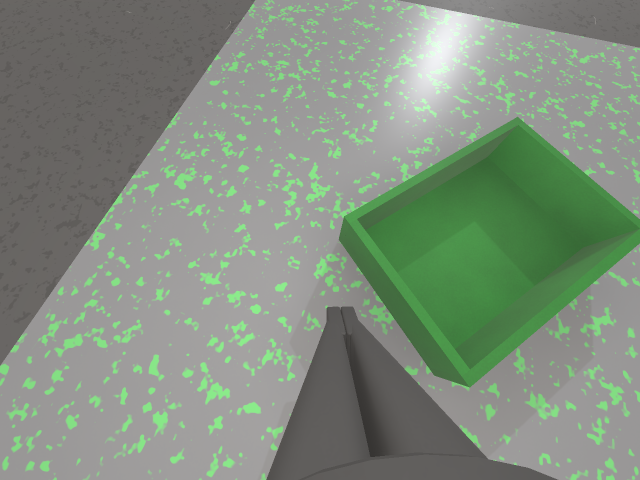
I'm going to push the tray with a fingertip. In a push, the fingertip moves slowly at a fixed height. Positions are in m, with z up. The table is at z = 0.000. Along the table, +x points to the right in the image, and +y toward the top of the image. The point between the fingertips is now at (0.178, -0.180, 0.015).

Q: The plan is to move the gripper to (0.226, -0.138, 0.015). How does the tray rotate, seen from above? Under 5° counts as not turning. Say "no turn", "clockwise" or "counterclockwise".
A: clockwise

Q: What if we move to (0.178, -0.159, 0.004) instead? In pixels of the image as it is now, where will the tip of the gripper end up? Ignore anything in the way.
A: (336, 284)
